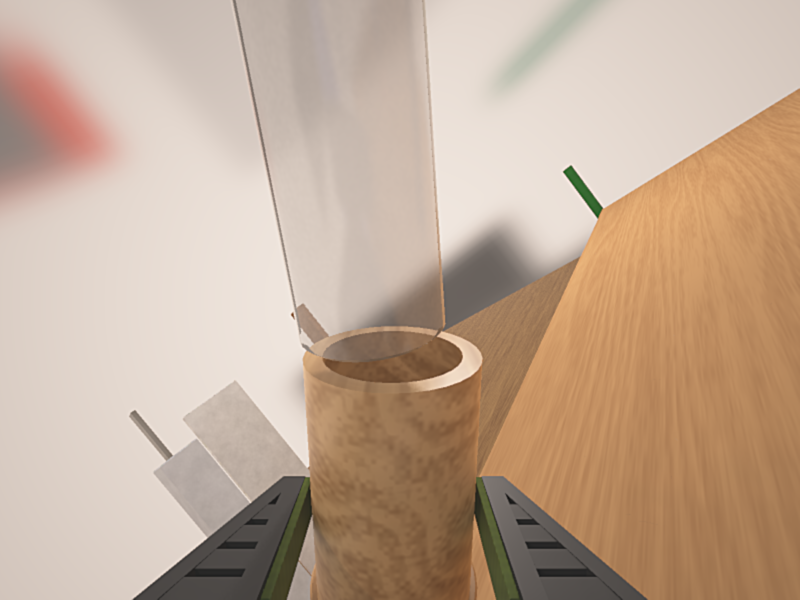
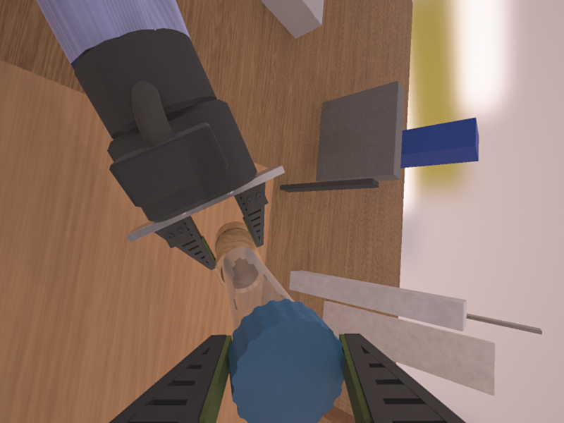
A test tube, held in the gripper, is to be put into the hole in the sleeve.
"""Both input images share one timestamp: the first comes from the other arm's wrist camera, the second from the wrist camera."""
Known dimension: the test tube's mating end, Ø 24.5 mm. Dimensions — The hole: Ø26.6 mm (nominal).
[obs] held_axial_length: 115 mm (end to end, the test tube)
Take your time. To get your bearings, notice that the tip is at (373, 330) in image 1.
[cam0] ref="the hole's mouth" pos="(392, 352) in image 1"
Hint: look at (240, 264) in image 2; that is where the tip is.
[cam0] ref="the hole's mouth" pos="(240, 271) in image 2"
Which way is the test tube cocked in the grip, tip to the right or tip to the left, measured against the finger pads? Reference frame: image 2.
left
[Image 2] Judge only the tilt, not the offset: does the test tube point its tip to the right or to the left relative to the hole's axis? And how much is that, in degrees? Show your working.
Tip at (240, 264)
50 mm back along its center line: (252, 290)
If it were straight, that would be at (247, 303)
The difference has a component of 6.8 px to the right
At about 2.08 px/mm, that's 6.8 / 2.08 = 3.3 mm
Its back end leans asin(3.3 / 50) = 4° that way, so its tip points to the left
So: left, 4°
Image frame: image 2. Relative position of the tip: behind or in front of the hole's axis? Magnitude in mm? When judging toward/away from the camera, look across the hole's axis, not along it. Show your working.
Image 2: tip at (240, 264), hole at (240, 271)
Image 1: tip at (373, 330), hole at (392, 352)
Let g be the gap along the axis, d the offset away from image 2's camera, and s the offset to the right in image 2
s ≈ 1.2 mm
In image 2 it looks -4.1 mm out along the axis: 0.4 g + 0.92 d - 0.01 s = -4.1
In image 1 it looks 3.7 mm out along the axis: 0.93 g + 0.34 d + 0.1 s = 3.7
Solving: g = 6.5 mm, d = -7.3 mm
So: in front, 7.3 mm
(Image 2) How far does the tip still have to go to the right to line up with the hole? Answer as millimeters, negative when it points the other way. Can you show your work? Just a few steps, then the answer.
Tip at (240, 264), hole at (240, 271)
Gap along the axis ≈ 6.5 mm
Pushed straight in, it lands at (240, 261)
Its miss has a component of 1.8 px to the right
Scale that way ≈ 1.46 px/mm
Offset = 1.8 / 1.46 = 1.2 mm
So: -1.2
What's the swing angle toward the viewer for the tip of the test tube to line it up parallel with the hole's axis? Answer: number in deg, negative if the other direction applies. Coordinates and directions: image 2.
7
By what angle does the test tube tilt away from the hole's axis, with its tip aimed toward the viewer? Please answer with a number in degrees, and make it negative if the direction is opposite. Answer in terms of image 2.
-7
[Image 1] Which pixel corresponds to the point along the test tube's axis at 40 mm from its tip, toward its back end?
(338, 62)
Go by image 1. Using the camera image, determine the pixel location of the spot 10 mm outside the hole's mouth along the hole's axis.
(392, 301)
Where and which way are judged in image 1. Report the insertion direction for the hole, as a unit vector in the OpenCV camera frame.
[0.00, 0.97, 0.23]
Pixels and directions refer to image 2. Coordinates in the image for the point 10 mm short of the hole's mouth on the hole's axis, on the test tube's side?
(241, 277)
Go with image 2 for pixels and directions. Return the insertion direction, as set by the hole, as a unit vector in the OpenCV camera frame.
[-0.22, -0.19, 0.96]
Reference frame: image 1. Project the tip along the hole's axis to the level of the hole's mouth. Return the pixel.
(374, 366)
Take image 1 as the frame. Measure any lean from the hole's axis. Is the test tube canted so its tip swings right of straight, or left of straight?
Right
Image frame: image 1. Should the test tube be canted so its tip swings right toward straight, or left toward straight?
Left
